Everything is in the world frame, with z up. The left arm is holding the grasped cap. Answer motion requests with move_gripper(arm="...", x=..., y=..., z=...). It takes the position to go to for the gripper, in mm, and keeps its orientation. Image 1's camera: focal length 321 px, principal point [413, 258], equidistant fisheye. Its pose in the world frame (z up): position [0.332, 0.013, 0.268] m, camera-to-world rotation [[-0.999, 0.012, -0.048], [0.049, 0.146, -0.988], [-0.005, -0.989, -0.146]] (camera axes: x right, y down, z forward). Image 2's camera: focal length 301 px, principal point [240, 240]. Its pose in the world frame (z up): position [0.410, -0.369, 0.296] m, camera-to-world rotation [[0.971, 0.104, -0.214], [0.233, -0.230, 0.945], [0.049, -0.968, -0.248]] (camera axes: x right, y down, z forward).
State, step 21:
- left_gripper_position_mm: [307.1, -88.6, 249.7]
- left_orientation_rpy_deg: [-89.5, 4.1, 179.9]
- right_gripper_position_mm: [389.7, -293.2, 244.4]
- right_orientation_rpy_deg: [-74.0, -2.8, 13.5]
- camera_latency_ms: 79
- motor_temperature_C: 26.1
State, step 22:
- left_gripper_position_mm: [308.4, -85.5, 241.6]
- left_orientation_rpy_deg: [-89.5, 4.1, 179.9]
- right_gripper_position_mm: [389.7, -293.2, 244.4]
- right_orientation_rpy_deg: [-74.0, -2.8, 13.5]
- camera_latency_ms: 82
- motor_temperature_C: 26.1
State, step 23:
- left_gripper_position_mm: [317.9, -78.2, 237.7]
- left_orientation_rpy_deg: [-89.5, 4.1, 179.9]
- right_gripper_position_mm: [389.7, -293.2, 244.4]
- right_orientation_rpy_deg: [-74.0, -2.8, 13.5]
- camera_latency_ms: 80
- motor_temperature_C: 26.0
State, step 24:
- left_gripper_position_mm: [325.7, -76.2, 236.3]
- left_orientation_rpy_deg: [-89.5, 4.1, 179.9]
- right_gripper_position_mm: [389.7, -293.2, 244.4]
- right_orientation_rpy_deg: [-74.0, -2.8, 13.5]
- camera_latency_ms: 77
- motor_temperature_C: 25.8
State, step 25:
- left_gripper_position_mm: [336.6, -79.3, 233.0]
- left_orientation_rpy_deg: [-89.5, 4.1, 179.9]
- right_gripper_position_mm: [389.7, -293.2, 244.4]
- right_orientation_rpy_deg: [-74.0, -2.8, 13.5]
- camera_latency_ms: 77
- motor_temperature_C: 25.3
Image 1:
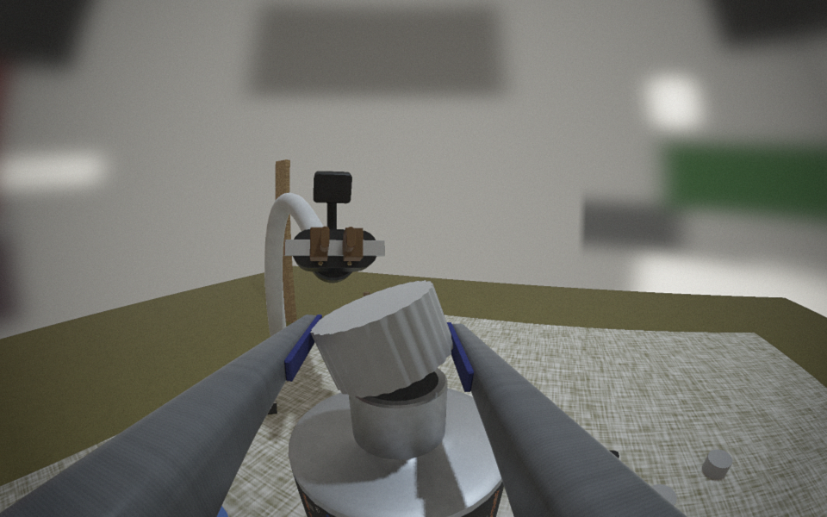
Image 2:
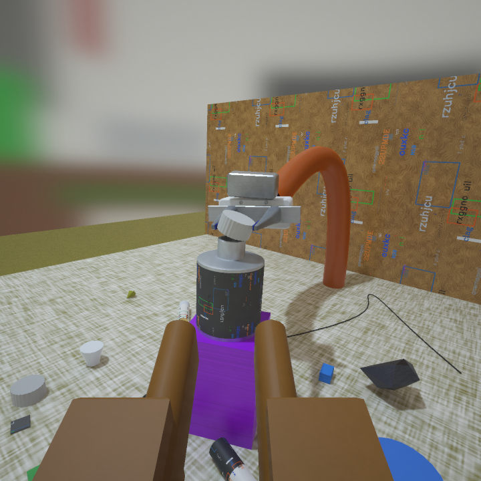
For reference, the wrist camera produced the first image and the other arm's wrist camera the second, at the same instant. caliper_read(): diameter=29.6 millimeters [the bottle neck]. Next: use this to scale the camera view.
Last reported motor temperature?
25.3 C
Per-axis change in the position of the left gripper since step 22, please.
[28.2, 6.2, -8.6]
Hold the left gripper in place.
move_gripper(arm="left", x=336.6, y=-79.3, z=233.0)
